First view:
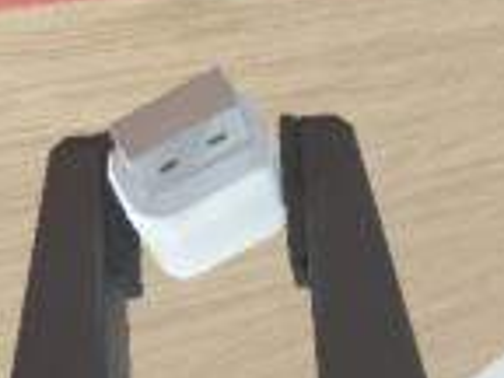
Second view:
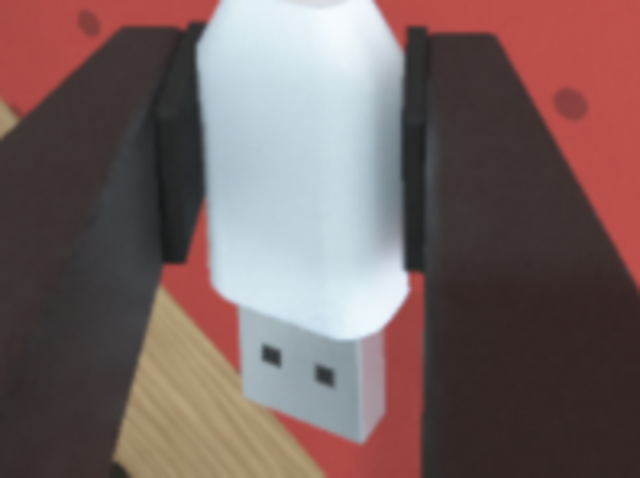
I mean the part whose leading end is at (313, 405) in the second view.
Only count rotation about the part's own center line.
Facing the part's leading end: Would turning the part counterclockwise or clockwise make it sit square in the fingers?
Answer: clockwise
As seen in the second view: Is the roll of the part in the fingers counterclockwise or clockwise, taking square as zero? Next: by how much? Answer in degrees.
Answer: 25 degrees clockwise
